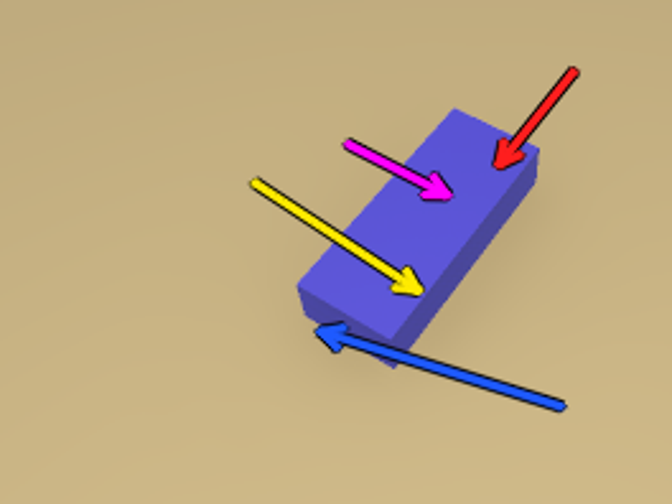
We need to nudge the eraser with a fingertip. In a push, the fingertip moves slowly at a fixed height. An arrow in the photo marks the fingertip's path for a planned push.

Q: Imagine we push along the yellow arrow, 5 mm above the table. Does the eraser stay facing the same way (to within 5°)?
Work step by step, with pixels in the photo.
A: The push goes from [255, 183] to [417, 290].
In the photo, it goes mostly right.
The center of mass is at [426, 229].
The push's line passes below the center of mass.
Pushing right, below the center of mass, turns it counterclockwise.
Answer: No
